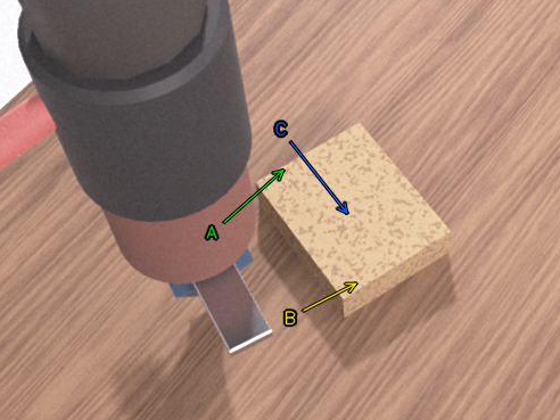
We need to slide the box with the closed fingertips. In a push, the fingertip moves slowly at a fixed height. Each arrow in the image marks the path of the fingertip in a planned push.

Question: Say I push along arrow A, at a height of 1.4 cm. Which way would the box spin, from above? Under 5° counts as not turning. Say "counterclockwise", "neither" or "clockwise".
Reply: clockwise
